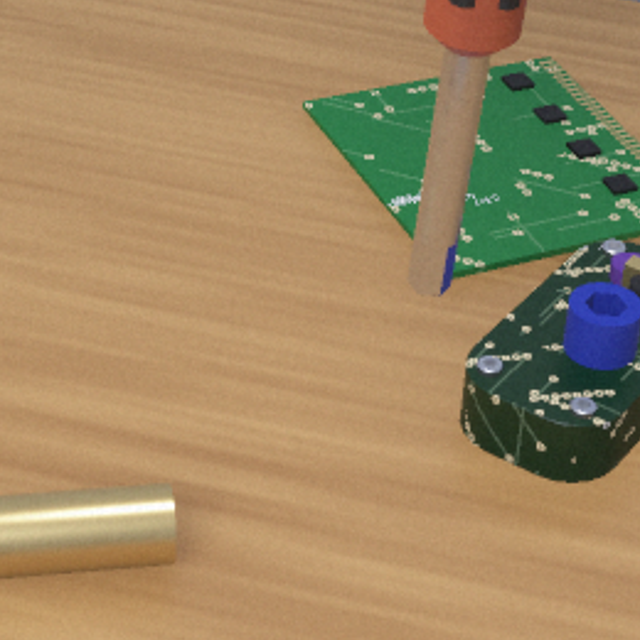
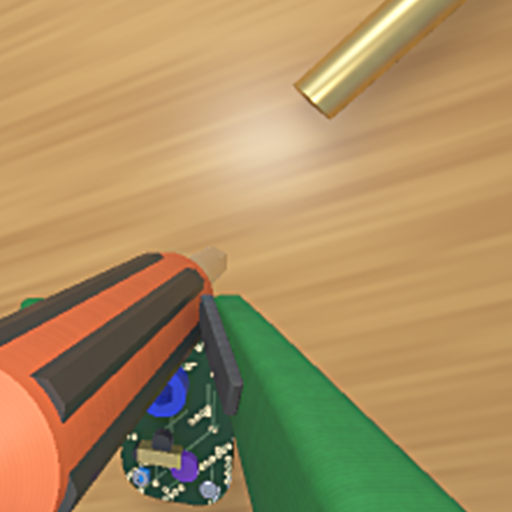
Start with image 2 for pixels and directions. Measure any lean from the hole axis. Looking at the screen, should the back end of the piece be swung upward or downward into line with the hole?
downward

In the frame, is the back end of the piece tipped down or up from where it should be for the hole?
up

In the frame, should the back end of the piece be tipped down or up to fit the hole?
down

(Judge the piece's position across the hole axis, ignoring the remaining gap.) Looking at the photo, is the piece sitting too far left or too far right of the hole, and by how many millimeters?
Too far right, 13.4 mm

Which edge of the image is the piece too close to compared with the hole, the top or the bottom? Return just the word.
top

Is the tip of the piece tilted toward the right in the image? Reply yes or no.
yes

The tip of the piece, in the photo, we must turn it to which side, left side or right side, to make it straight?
left

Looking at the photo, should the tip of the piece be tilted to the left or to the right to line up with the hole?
To the left.
